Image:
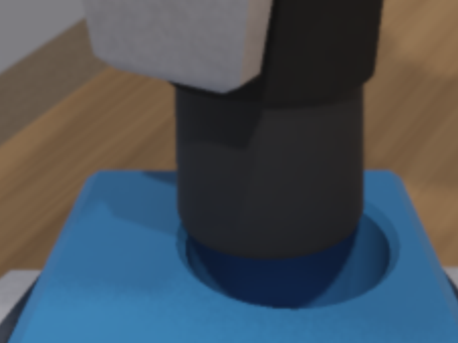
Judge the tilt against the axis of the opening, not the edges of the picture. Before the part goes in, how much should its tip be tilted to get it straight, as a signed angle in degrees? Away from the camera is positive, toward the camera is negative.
+2°
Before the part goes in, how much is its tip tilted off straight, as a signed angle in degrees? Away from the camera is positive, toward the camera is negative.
-2°
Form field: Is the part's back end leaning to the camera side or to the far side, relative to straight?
The back end leans 2° to the far side.
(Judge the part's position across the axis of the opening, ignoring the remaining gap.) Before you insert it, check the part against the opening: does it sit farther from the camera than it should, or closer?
Farther
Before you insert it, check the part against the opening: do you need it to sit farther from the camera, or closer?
Closer
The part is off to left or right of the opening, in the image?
Left
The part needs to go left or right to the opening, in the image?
Right
